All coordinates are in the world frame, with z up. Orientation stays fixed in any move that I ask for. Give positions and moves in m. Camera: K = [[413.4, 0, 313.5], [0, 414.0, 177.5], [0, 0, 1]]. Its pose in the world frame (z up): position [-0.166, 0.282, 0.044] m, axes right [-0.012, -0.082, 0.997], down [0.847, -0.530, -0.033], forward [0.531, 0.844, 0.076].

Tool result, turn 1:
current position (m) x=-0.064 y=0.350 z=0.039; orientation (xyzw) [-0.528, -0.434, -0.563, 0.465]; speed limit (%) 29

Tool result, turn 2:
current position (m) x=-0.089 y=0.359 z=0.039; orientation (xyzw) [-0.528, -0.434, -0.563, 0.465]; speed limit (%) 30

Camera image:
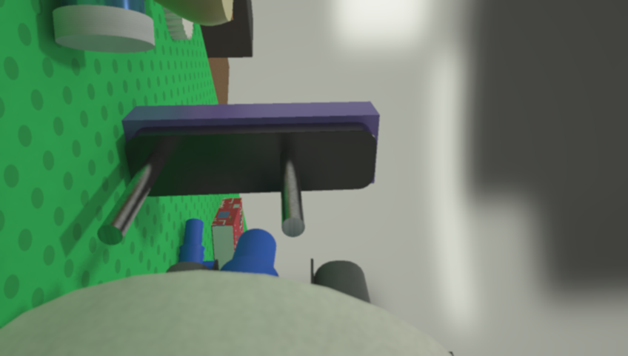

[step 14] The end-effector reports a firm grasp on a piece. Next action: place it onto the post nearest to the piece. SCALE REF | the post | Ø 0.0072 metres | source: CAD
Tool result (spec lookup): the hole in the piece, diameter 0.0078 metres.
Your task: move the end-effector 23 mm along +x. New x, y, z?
x=-0.066 y=0.359 z=0.039

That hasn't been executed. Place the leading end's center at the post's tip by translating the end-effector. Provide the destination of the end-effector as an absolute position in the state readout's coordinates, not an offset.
x=-0.089 y=0.367 z=0.050

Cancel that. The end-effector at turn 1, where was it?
x=-0.064 y=0.350 z=0.039
